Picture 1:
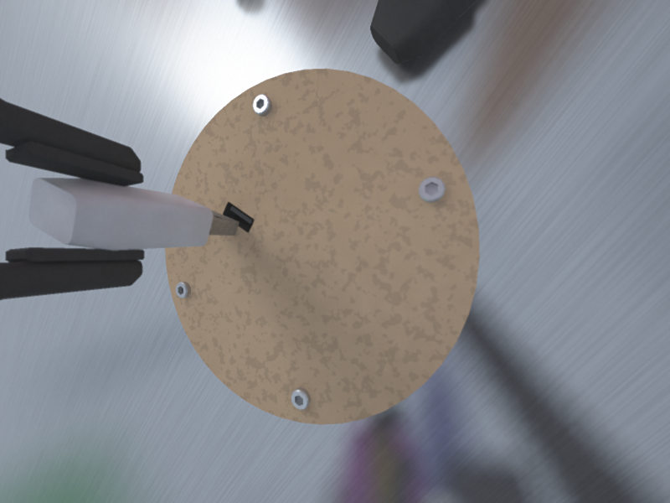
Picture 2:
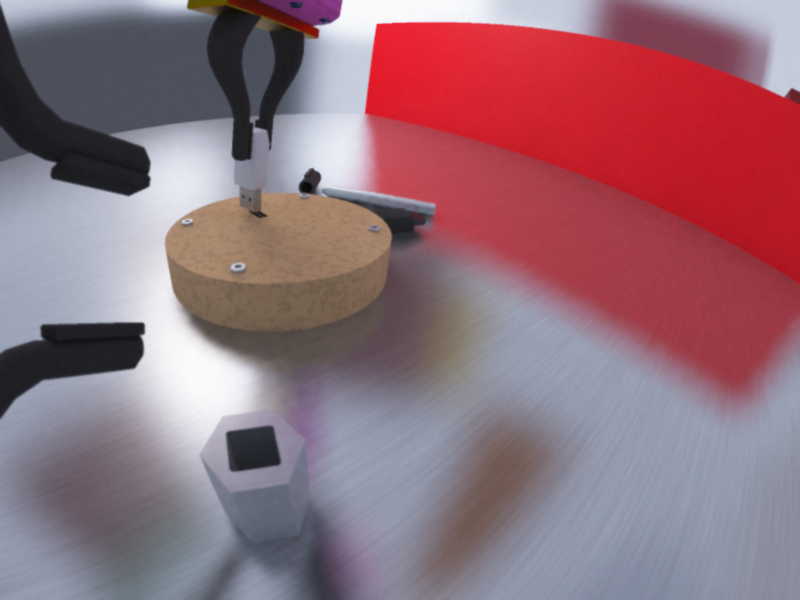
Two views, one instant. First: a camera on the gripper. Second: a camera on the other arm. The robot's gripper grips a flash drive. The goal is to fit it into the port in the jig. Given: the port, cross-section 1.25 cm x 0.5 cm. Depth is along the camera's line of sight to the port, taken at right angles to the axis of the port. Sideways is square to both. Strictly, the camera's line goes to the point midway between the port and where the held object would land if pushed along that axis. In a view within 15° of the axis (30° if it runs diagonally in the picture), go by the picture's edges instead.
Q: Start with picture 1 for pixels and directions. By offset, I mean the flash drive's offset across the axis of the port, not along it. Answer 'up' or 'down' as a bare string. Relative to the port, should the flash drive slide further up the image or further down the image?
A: up
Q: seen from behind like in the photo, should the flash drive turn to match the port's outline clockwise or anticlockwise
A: clockwise
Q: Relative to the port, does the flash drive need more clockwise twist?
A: Yes.
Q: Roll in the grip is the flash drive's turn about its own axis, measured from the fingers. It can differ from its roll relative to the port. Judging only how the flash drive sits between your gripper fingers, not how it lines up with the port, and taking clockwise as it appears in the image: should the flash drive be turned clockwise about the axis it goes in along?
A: No
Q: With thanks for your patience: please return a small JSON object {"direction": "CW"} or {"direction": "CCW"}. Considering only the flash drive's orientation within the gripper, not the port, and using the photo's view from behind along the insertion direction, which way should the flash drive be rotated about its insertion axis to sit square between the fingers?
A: {"direction": "CCW"}
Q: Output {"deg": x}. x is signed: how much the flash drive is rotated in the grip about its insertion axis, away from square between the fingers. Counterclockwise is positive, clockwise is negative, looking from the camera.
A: {"deg": -24}
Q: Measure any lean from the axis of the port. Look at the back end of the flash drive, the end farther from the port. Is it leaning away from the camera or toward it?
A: Toward it
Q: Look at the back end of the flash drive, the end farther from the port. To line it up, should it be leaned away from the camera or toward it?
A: Away
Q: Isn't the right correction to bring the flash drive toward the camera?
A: Yes
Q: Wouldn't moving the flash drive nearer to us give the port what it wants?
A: Yes
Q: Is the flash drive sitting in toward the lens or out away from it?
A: out
